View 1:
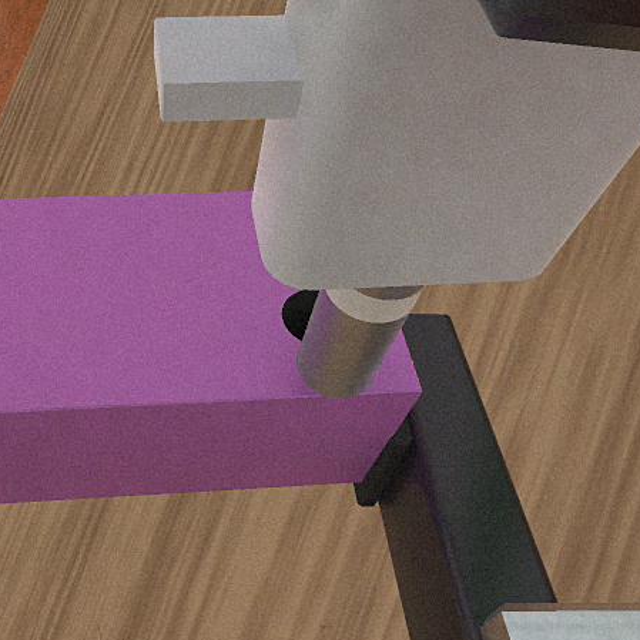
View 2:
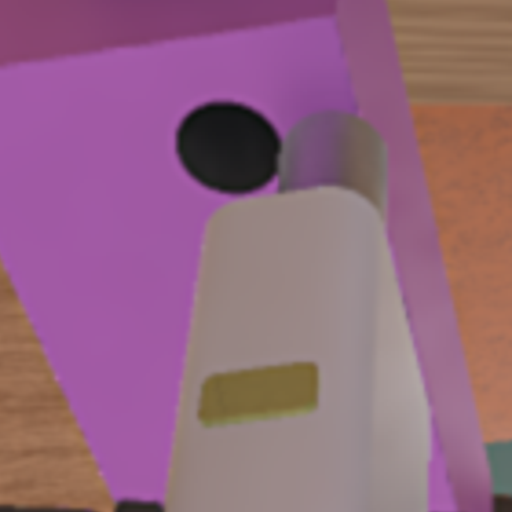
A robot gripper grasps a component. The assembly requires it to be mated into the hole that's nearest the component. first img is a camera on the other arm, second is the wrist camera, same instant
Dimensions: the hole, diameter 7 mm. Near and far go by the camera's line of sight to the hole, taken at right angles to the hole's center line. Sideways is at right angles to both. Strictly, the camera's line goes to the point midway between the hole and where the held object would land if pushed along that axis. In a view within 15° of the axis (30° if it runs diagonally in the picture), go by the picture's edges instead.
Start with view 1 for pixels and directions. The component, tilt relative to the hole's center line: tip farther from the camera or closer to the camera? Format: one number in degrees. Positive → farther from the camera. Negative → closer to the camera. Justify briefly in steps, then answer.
Tip at (334, 366)
30 mm back along its center line: (483, 32)
If it were straight, that would be at (481, 25)
The difference has a component of 7.1 px closer to the camera
At about 10.7 px/mm, that's 7.1 / 10.7 = 0.7 mm
Its back end leans asin(0.7 / 30) = 1° that way, so its tip points farther from the camera
Final answer: 1

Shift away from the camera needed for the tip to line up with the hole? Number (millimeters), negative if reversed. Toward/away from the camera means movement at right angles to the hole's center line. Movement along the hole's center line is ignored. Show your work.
View 1: tip at (334, 366), hole at (318, 316)
View 2: tip at (334, 155), hole at (229, 148)
Let g be the gap along the axis, d the offset away from view 1's camera, and s the offset to the right in view 1
s ≈ 3.0 mm
In view 1 it looks -3.7 mm out along the axis: 0.65 g + 0.76 d - 0.03 s = -3.7
In view 2 it looks 6.5 mm across the axis (right is positive): -1.0 d + 0.07 s = 6.5
Solving: g = 1.8 mm, d = -6.3 mm
Final answer: 6.3
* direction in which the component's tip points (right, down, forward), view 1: [-0.02, 0.52, 0.86]
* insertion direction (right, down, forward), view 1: [-0.03, 0.54, 0.84]
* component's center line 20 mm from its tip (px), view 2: (319, 367)
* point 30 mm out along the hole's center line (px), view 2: (170, 480)
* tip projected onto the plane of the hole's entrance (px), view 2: (336, 139)
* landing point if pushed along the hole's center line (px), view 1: (329, 378)
